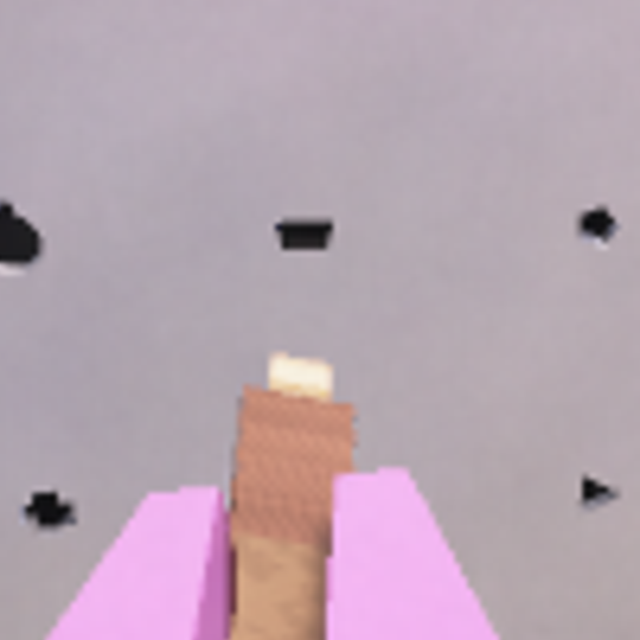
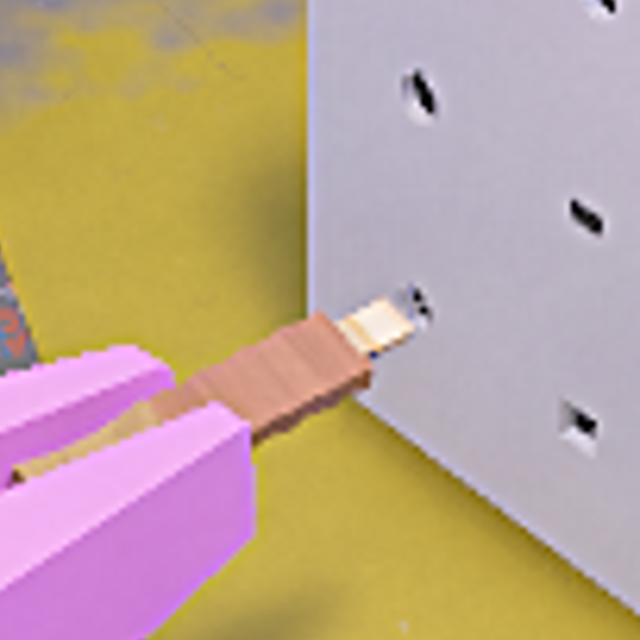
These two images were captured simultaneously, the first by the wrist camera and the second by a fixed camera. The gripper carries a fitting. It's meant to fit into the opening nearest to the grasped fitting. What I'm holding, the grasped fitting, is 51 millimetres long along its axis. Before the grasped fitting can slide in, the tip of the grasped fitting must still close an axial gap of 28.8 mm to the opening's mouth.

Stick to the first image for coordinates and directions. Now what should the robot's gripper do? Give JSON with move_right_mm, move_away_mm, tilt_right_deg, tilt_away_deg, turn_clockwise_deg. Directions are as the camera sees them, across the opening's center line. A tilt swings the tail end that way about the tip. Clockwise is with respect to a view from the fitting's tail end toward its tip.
{"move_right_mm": 0.0, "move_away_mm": -0.1, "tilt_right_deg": 1, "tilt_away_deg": 0, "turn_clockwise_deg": -14}
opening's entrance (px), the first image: (304, 235)
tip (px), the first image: (299, 372)
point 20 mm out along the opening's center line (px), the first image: (301, 326)
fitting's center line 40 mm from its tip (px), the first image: (284, 617)
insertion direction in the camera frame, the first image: [-0.08, -0.58, 0.81]
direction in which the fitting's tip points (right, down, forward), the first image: [-0.07, -0.58, 0.81]
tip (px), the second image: (397, 320)
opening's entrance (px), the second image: (586, 218)
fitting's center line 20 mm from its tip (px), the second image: (259, 392)
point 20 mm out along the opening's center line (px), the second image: (456, 288)
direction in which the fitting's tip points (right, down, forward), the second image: [0.78, -0.40, 0.48]
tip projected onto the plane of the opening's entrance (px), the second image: (586, 219)
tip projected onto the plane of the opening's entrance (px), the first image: (304, 236)
